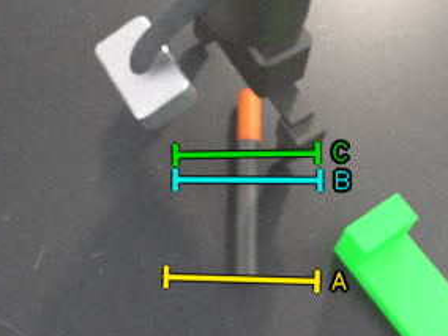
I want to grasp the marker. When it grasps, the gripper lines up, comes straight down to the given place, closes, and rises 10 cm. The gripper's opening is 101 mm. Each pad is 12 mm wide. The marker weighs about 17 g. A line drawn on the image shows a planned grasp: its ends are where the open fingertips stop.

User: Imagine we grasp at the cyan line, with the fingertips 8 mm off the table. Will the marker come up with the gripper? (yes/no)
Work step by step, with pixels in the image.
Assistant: Open fingertips: (175, 179) and (319, 180)
Way in: clear.
The fingers overlap it by 8 mm from their tips.
Width at the pads: 15 mm
Once gripped, the pads press on it about 5° from head-on.
Weight: about 17 g
Center of mass: (247, 181), 1 mm horizontally from the middle of where it's gripped
The pads can hold that.
Answer: yes
